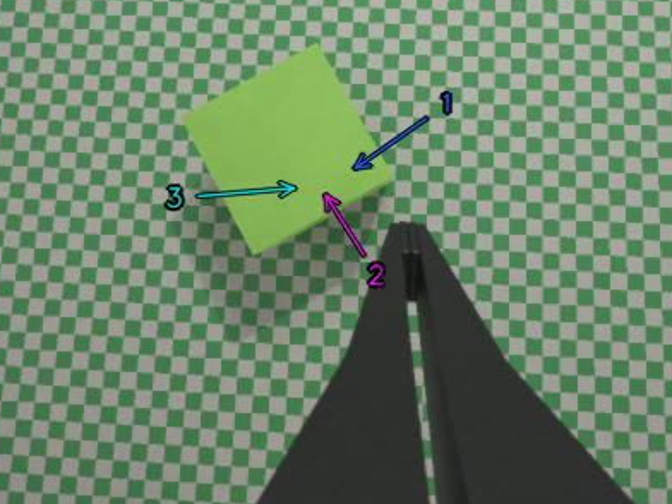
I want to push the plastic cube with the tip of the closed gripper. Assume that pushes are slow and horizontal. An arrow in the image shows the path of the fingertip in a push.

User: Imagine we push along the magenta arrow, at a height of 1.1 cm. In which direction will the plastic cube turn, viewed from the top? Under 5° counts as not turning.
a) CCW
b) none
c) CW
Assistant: b
